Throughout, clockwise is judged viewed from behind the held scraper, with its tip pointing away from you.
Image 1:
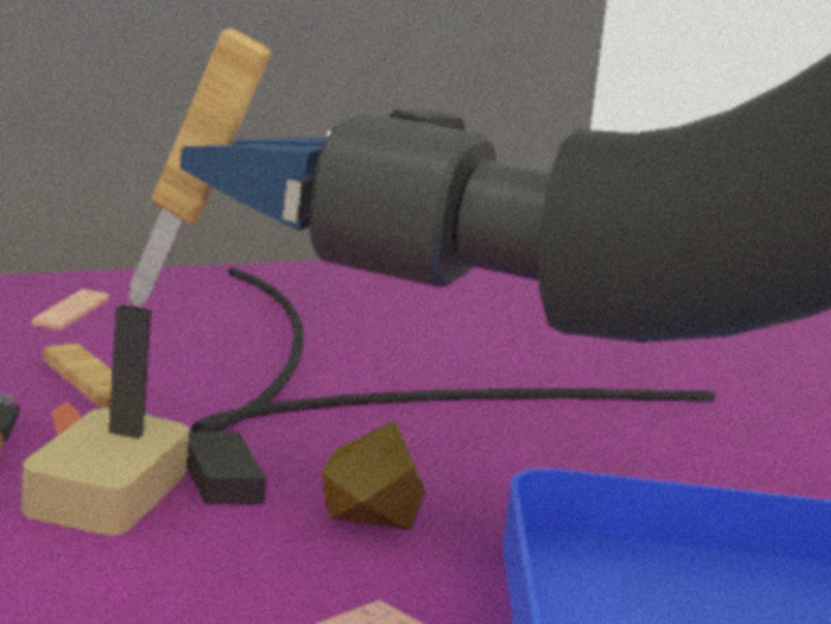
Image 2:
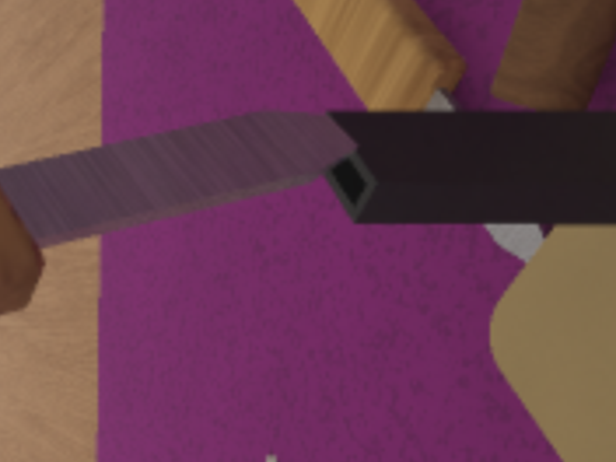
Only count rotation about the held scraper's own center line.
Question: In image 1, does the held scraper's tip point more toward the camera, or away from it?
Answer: Away
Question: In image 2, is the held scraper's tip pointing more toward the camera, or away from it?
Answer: Away
